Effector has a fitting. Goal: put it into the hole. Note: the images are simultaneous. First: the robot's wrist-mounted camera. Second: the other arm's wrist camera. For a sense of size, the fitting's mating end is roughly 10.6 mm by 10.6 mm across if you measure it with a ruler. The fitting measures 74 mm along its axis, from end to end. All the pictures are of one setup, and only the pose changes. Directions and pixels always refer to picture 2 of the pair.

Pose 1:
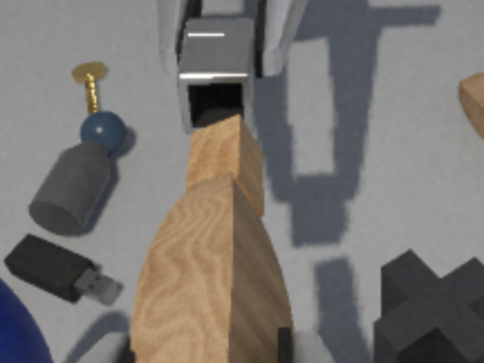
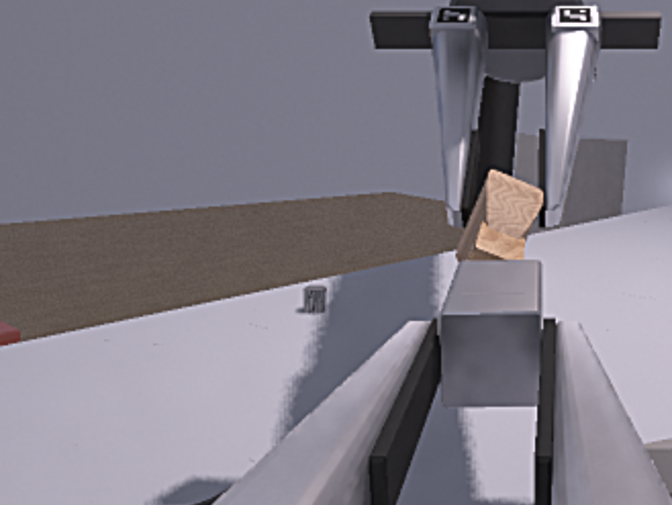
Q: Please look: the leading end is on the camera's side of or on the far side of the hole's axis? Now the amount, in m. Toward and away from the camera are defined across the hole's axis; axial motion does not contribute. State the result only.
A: 0.0008 m to the far side
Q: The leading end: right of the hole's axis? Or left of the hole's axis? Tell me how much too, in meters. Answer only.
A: 0.0029 m left
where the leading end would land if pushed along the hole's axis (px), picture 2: (484, 300)

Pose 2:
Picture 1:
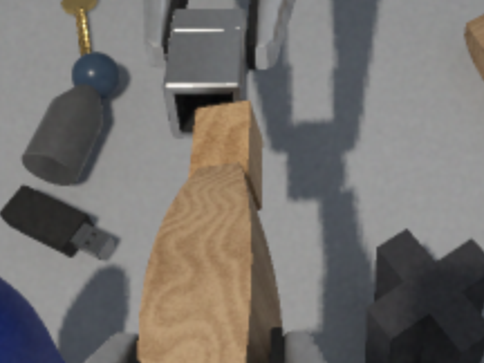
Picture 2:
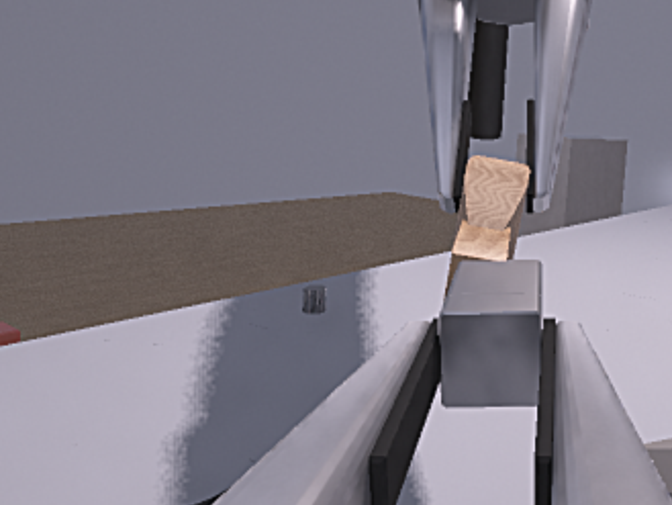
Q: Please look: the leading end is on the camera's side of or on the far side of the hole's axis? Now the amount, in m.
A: 0.0006 m to the camera's side
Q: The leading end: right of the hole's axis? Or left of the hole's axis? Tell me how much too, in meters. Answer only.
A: 0.0055 m left
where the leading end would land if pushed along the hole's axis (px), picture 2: (472, 290)

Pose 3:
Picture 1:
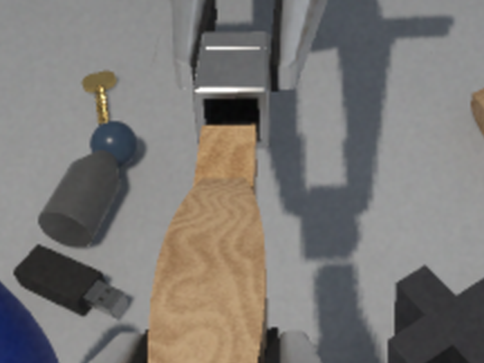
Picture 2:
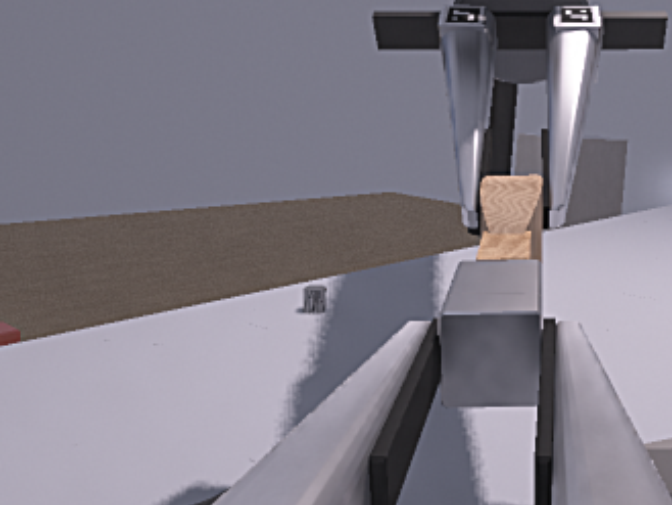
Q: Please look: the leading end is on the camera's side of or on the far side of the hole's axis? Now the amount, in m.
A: 0.0000 m
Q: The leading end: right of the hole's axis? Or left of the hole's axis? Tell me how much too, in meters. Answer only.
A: 0.0000 m
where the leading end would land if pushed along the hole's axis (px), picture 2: (500, 299)
